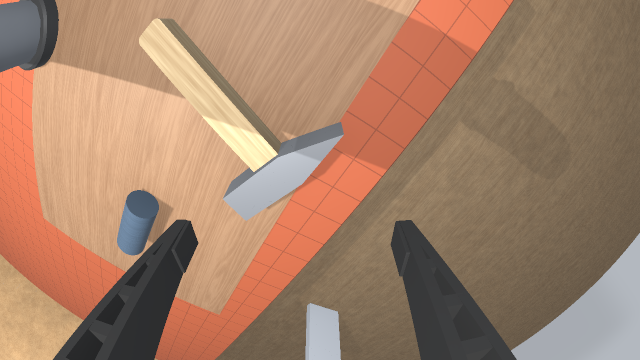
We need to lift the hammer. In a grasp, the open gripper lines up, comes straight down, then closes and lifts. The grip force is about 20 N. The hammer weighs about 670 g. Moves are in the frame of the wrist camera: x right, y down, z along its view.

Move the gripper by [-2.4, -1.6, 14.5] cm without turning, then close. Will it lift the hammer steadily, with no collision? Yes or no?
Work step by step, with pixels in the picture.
Open fingertips: [242, 182] and [321, 182]
Their height above the table: 1.4 cm
Way in: a finger hits the hammer at [237, 197].
Answer: No
